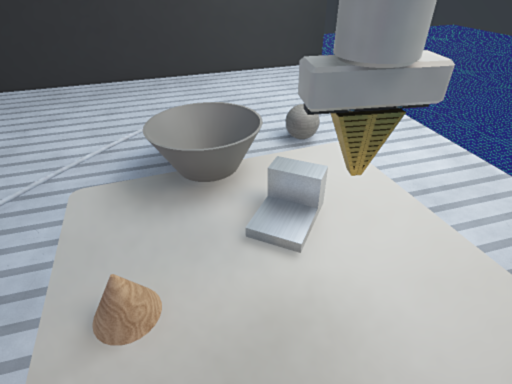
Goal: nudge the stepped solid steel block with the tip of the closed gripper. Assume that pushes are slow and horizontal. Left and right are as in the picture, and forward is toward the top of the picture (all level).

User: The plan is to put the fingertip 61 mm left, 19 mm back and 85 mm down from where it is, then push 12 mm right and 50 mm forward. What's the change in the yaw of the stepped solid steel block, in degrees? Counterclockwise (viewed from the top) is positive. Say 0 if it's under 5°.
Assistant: 0
